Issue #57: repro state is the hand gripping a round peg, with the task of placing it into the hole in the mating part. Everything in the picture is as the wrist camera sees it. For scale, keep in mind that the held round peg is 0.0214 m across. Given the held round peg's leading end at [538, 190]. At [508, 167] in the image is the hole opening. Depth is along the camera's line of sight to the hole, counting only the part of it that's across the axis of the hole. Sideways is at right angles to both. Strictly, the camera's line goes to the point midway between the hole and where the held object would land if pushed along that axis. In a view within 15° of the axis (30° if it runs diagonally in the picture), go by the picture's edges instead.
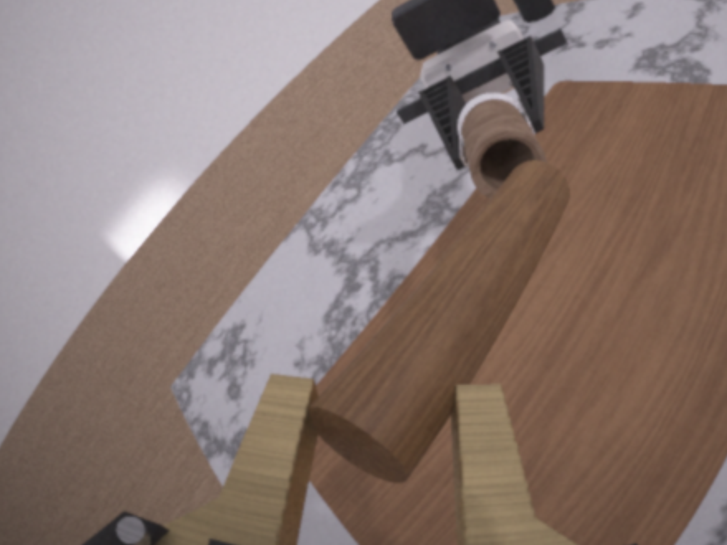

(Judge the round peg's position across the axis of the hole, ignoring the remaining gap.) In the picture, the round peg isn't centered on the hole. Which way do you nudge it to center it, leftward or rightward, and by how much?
Leftward, 6.6 mm
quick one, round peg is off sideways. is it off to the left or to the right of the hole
to the right
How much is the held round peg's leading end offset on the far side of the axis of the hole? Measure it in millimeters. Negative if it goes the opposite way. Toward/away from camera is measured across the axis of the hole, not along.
-1.0
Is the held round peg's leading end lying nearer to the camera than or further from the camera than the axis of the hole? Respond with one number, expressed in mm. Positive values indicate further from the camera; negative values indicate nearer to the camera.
-1.0
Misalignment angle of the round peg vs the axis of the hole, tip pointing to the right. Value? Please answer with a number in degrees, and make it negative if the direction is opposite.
27
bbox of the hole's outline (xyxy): [480, 141, 536, 192]
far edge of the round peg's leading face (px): [547, 218]
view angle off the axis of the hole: 28°
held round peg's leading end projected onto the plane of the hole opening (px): [523, 158]
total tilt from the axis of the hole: 30°
